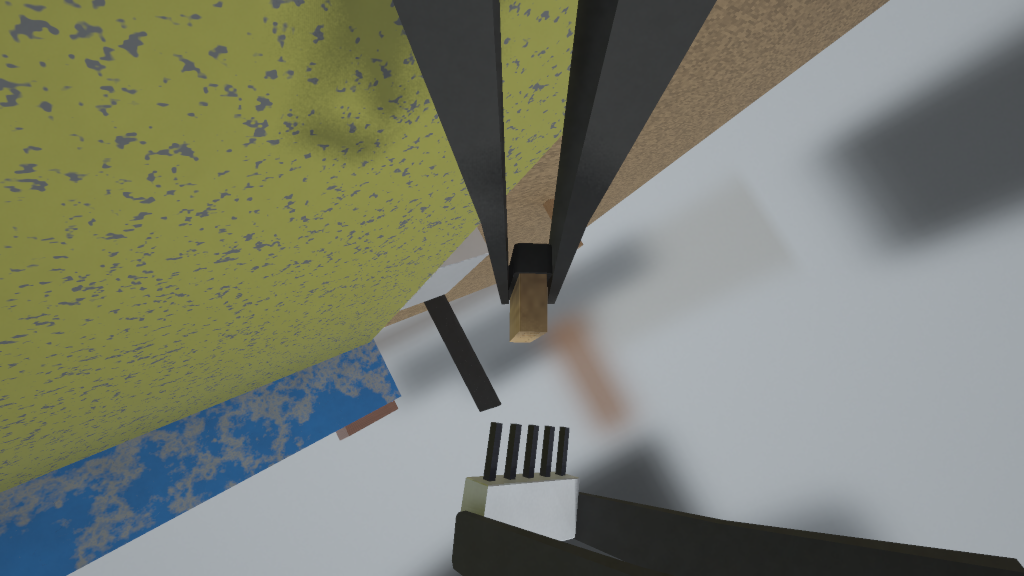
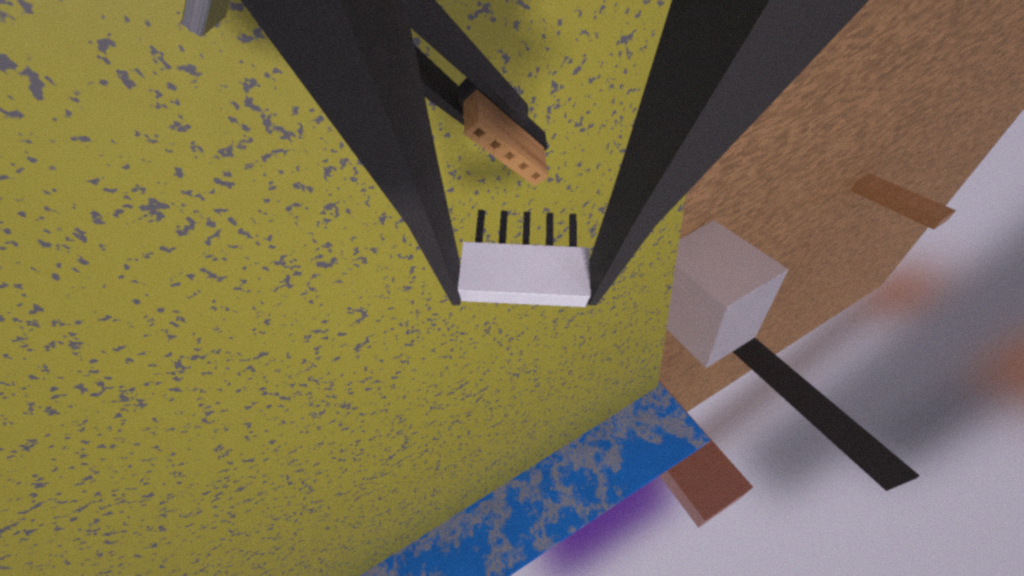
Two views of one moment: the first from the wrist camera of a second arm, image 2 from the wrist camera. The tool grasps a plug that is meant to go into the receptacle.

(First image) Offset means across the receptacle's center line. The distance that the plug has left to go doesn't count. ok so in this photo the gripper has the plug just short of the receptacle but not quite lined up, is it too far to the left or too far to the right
too far to the right

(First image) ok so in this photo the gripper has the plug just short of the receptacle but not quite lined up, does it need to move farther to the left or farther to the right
farther to the left

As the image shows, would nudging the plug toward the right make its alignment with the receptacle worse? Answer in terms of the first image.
Yes

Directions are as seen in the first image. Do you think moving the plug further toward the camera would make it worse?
No

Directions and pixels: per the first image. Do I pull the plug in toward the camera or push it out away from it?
Pull it in toward the camera, 3.4 mm.

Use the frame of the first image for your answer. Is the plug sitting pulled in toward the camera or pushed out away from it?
Pushed out away from the camera, 3.4 mm.

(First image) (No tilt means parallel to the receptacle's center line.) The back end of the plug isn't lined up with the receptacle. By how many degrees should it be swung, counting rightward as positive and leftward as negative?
+7°

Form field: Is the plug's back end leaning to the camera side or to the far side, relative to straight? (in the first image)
The back end leans 4° to the camera side.

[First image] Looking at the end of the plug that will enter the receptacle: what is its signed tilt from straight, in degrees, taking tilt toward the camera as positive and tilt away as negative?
-4°

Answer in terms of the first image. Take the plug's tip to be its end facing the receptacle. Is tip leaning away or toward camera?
away
